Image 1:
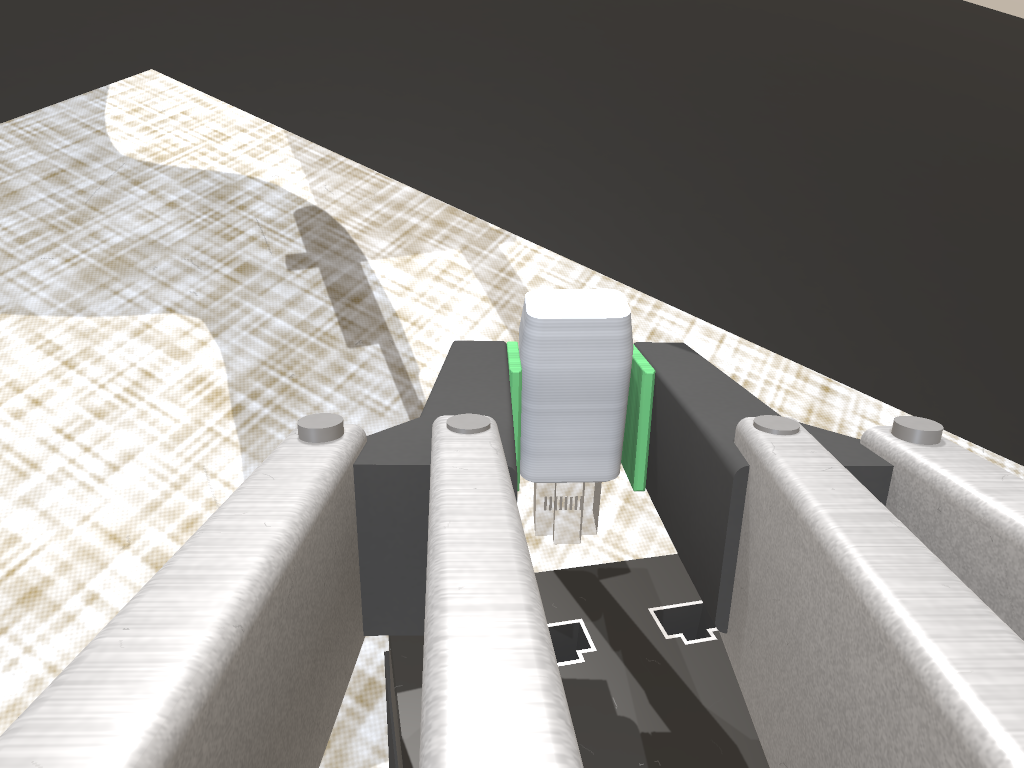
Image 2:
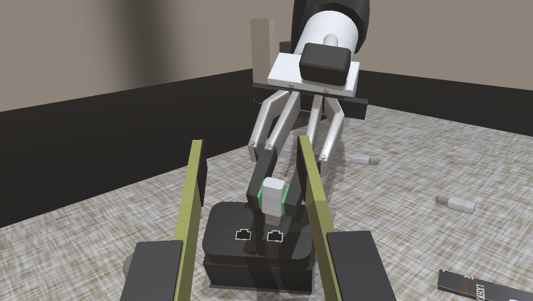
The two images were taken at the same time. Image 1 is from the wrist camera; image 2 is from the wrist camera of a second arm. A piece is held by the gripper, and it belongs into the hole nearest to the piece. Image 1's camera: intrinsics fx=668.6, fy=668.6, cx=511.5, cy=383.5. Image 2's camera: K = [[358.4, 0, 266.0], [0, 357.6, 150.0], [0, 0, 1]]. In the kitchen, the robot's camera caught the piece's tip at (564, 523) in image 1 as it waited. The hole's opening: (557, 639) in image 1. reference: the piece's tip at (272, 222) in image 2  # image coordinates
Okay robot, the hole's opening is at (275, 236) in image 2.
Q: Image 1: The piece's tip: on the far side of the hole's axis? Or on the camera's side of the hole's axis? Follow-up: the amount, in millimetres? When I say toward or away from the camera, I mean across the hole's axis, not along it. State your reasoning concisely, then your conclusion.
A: Image 1: tip at (564, 523), hole at (557, 639)
Image 2: tip at (272, 222), hole at (275, 236)
Let g be the gap along the axis, d the offset away from image 1's camera, and s the offset to the right in image 1
s ≈ -0.8 mm
In image 1 it looks 20.8 mm out along the axis: 0.7 g + 0.71 d = 20.8
In image 2 it looks 12.5 mm out along the axis: 0.52 g - 0.72 d + 0.47 s = 12.5
Solving: g = 27.6 mm, d = 2.1 mm
=> 2.1 mm to the far side
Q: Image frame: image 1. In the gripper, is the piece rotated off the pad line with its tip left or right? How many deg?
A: 1° right
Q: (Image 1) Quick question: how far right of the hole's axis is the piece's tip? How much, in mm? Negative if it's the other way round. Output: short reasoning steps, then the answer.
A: Tip at (564, 523), hole at (557, 639)
Gap along the axis ≈ 27.6 mm
Pushed straight in, it lands at (553, 632)
Its miss has a component of 4.1 px left
Scale that way ≈ 4.85 px/mm
Offset = 4.1 / 4.85 = 0.8 mm
=> -0.8
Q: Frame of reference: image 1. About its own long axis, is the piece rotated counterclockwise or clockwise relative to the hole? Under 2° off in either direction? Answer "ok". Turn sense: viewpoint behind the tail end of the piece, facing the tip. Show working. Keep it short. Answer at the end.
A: Across its tip, its midline runs from (534, 524) to (594, 523)
Matched to the hole, that would run from (535, 529) to (593, 518)
So it's rolled about 13° clockwise
=> clockwise
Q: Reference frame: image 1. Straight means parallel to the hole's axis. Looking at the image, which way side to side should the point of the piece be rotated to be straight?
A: Left
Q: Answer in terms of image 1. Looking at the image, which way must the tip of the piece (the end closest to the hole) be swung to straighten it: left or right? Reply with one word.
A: left
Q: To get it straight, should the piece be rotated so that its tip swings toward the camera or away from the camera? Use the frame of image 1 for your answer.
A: Toward the camera
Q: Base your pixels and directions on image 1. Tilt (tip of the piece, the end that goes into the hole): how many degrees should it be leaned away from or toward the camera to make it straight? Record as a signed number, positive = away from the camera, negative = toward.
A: -8°
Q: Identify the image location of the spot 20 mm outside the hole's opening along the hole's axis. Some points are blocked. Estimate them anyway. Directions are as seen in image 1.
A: (565, 562)
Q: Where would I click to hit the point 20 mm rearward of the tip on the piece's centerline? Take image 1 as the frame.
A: (569, 440)
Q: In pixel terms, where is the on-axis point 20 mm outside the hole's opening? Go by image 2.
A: (273, 224)
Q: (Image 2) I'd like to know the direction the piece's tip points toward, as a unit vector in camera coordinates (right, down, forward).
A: [-0.01, 0.77, 0.63]
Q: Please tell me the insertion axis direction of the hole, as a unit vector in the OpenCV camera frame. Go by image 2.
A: [0.08, 0.70, 0.71]
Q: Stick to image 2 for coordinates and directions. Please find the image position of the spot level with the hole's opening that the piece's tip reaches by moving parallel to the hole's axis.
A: (274, 238)
